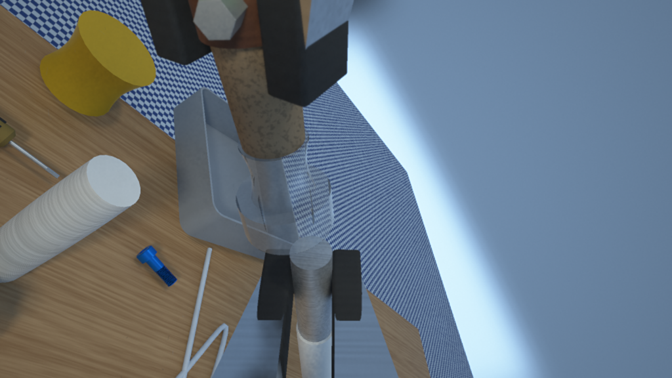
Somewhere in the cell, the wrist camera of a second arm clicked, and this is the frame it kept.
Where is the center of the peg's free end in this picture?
(310, 252)
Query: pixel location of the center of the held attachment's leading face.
(289, 221)
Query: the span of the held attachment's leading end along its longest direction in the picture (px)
90 px
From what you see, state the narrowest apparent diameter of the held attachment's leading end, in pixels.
62 px
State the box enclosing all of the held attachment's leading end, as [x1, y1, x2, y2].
[245, 192, 333, 255]
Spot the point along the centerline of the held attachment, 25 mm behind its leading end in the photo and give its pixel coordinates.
(272, 135)
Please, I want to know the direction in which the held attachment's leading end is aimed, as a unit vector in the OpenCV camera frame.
[0.07, 0.76, 0.65]
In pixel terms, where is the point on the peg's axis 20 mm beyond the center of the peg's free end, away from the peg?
(307, 199)
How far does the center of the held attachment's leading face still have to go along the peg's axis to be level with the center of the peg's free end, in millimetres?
12.8 mm
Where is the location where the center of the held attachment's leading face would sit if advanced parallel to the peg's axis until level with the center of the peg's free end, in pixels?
(292, 253)
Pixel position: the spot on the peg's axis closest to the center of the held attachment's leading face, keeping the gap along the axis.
(309, 220)
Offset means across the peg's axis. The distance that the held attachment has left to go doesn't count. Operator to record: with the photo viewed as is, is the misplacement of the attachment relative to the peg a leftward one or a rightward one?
Leftward
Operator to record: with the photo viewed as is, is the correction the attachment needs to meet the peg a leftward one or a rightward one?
Rightward
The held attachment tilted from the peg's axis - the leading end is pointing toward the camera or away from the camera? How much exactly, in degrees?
Toward, 3°
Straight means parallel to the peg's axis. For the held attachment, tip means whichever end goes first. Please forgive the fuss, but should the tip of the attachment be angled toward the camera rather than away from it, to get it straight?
No
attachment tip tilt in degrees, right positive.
4
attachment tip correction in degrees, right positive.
-4
